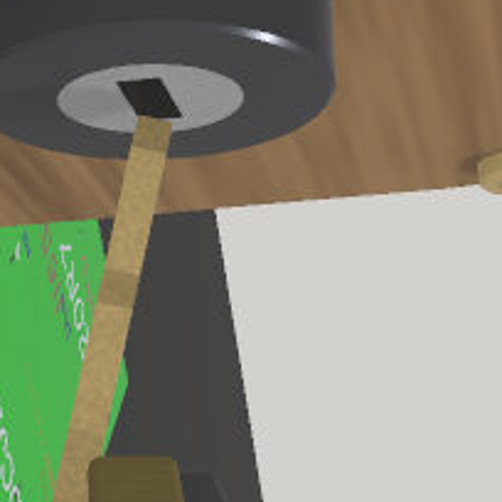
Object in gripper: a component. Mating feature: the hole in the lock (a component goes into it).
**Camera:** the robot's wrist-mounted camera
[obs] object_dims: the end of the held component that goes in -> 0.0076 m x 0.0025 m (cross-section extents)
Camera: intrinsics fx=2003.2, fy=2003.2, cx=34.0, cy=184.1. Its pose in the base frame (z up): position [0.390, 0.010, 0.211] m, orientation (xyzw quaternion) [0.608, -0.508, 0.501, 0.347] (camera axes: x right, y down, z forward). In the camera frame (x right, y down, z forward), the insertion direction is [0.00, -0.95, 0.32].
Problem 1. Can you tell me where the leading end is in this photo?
(155, 123)

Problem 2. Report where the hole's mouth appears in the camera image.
(150, 99)

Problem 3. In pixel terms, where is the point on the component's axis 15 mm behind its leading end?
(111, 321)

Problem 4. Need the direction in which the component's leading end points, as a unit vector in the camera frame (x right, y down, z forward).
[0.22, -0.94, 0.25]

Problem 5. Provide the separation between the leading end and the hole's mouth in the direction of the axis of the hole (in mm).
1.9

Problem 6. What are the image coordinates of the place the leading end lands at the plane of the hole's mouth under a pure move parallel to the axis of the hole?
(154, 99)

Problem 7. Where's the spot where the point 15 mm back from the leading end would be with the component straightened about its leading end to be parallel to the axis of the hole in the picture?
(159, 322)

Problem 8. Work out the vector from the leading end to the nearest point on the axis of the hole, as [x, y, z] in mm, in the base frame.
[0.0, 0.0, -0.3]

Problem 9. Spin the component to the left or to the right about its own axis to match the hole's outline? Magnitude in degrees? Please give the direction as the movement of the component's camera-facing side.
16° left

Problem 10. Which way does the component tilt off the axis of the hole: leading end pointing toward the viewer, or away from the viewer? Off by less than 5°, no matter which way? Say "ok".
ok

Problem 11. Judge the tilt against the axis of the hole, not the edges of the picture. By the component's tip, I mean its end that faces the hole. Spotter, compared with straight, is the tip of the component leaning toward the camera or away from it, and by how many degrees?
Toward the camera, 3°

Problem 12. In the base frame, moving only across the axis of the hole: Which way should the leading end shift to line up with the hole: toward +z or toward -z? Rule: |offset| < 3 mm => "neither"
neither

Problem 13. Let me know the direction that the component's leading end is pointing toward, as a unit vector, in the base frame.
[0.97, -0.06, 0.23]

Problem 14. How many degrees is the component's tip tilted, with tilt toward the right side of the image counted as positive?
13°

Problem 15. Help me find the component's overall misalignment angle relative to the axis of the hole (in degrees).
13
